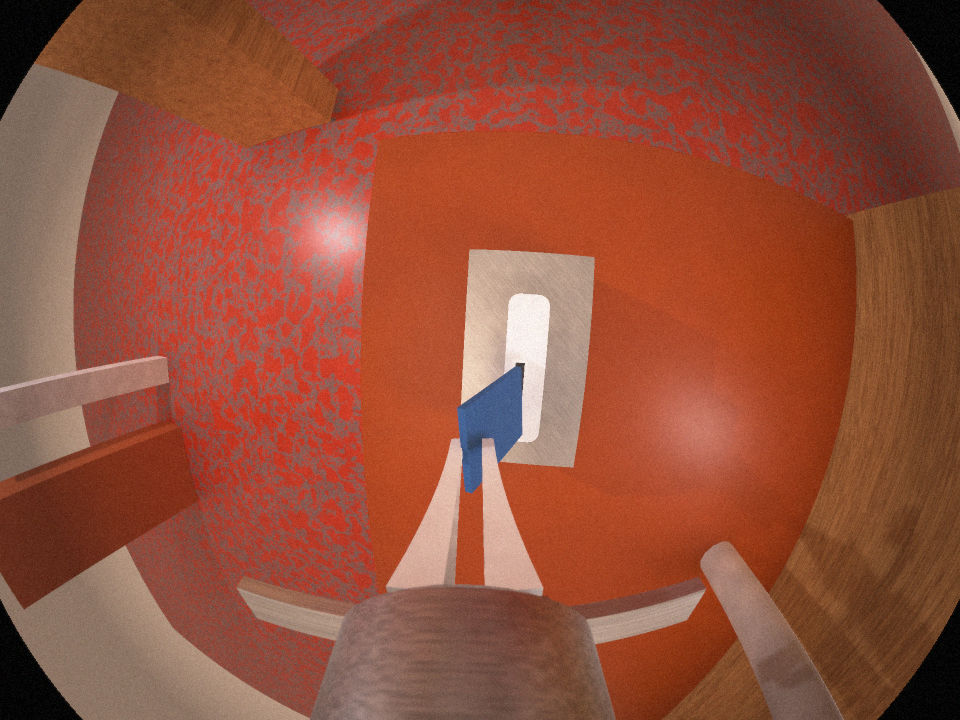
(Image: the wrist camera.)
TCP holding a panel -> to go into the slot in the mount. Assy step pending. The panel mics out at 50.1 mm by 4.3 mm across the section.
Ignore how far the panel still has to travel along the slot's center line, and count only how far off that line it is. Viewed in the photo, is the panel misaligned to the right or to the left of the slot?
Right
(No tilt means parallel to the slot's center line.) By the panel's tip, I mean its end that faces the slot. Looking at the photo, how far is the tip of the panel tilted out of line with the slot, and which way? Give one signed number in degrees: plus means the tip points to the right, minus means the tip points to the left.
20°
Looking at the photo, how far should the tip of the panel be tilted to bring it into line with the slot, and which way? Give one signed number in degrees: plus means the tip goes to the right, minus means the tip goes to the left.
-20°
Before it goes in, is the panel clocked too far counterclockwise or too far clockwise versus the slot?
counterclockwise
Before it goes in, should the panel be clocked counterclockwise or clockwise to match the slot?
clockwise
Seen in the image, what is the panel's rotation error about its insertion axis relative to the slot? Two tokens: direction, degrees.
anticlockwise 4
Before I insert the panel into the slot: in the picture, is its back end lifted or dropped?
Dropped
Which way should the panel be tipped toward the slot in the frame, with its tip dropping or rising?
dropping
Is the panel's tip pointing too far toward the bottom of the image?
No
